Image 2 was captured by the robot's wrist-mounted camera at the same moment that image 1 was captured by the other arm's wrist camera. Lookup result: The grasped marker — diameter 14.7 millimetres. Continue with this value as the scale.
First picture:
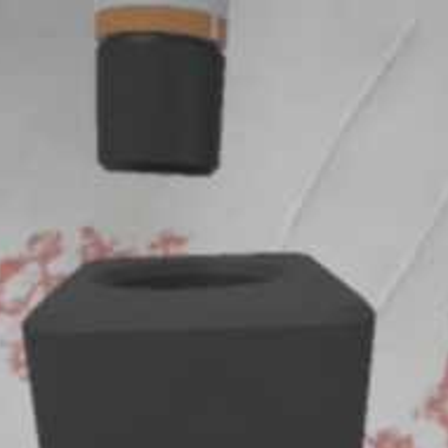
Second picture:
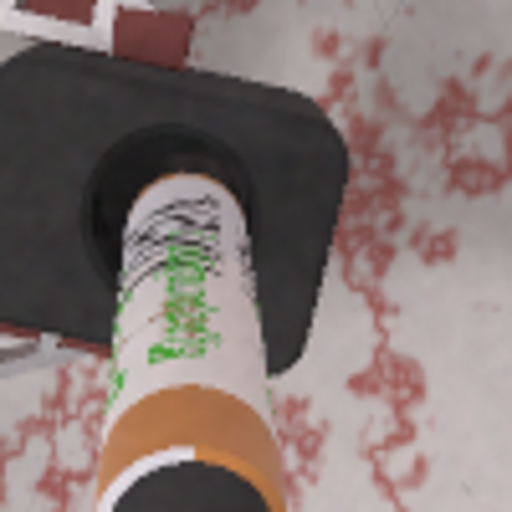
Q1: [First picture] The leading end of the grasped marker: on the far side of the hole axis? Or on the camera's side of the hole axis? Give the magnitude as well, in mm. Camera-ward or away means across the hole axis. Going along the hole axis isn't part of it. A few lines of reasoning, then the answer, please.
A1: Leading end at (158, 174), hole at (188, 273)
Gap along the axis ≈ 11.1 mm
Pushed straight in, it lands at (162, 273)
Its miss has a component of 1.7 px away from the camera
Scale that way ≈ 1.05 px/mm
Offset = 1.7 / 1.05 = 1.6 mm
=> far side, 1.6 mm
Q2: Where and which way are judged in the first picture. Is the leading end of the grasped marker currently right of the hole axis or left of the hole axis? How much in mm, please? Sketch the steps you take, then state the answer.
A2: Leading end at (158, 174), hole at (188, 273)
Gap along the axis ≈ 11.1 mm
Pushed straight in, it lands at (162, 273)
Its miss has a component of 25.3 px left
Scale that way ≈ 7.87 px/mm
Offset = 25.3 / 7.87 = 3.2 mm
=> left, 3.2 mm
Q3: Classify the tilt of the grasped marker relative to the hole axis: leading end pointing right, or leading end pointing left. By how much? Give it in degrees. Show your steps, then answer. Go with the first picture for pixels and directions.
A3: Leading end at (158, 174)
10 mm back along its center line: (160, 73)
If it were straight, that would be at (153, 73)
The difference has a component of 6.9 px right
At about 8.81 px/mm, that's 6.9 / 8.81 = 0.8 mm
Its tail end leans asin(0.8 / 10) = 5° that way, so its leading end points left
=> left, 5°
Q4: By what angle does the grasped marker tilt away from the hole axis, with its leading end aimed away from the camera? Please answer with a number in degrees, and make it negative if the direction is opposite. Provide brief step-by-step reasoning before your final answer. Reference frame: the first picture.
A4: If it were straight, the grasped marker would be seen about 89° from end-on
It's seen about 91° from end-on
Its tail end leans 91 - 89 = 2° away from the camera, so its leading end points towards the camera
=> -2
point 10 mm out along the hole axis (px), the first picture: (185, 183)
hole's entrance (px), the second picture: (170, 220)
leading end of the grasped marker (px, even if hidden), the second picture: (185, 211)
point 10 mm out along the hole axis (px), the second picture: (168, 232)
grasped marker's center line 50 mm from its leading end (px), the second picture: (187, 326)
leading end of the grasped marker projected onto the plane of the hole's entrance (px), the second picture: (186, 198)
